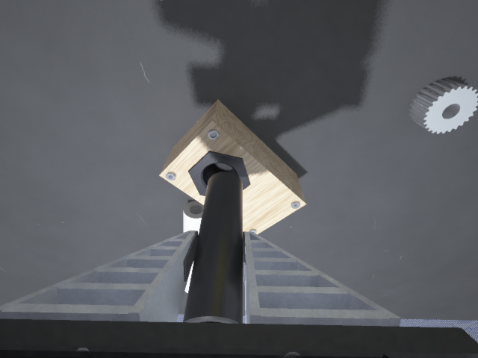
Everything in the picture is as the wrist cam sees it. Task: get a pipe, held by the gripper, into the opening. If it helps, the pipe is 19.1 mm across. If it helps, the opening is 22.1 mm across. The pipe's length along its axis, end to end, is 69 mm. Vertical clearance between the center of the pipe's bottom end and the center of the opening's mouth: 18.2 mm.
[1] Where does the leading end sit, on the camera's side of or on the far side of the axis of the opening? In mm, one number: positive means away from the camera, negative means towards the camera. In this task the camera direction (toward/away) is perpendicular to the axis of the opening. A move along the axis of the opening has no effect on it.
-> -10

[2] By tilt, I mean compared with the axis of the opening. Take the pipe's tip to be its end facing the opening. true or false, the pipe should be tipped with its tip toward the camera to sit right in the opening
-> false

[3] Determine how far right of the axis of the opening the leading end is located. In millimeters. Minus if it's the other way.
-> +4

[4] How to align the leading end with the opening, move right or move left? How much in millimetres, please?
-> Left, 4 mm

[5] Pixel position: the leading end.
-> [225, 185]

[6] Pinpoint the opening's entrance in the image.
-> [219, 178]

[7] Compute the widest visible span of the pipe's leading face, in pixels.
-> 35 px

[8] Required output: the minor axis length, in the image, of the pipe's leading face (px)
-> 26 px

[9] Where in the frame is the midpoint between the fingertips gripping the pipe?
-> [220, 239]

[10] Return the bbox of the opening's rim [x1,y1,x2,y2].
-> [202, 164, 237, 191]

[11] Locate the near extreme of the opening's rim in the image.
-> [221, 164]

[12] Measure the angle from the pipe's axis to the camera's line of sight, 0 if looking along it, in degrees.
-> 41°

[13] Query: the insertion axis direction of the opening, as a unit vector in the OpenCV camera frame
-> [0.01, -0.60, 0.80]

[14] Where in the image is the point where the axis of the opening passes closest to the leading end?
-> [217, 197]

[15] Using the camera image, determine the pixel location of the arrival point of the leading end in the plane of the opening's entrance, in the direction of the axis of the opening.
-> [227, 166]

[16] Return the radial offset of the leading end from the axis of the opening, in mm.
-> 10 mm
